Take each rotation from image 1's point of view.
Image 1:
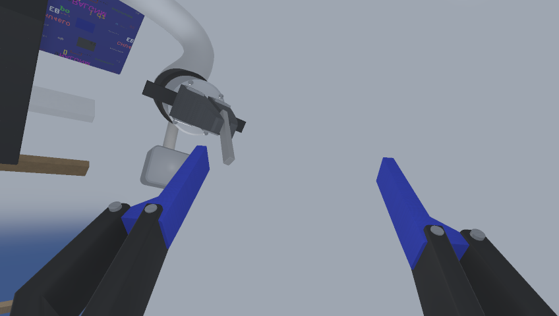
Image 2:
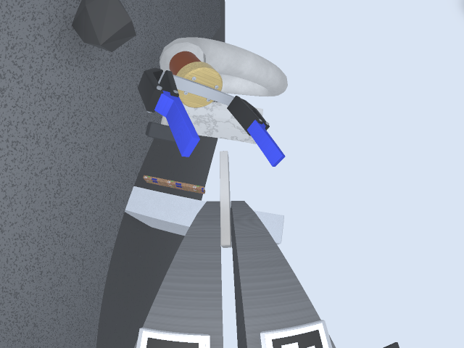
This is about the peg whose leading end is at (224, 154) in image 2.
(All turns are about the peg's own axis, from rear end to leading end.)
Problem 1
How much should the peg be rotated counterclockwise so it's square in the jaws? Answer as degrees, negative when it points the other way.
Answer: +8
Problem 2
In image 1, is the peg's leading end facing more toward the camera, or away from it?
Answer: toward
